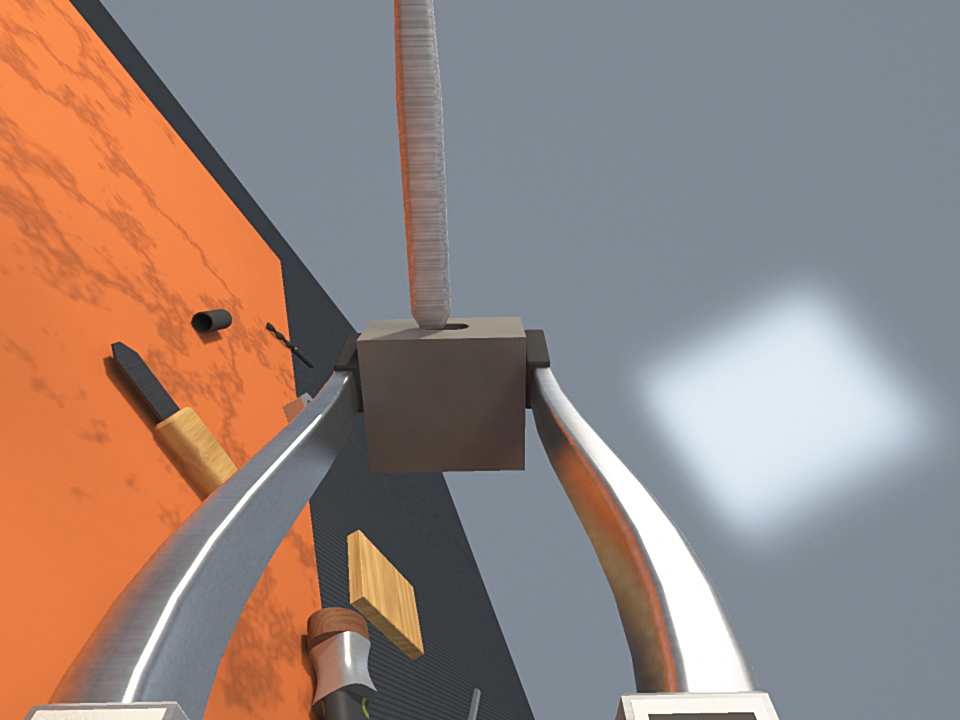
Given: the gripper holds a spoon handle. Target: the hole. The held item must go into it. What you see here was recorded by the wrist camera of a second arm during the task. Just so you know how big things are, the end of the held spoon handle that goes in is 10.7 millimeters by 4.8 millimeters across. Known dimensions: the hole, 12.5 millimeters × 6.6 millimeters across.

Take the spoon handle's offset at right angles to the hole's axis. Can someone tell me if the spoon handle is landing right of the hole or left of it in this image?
It's landing left of it.
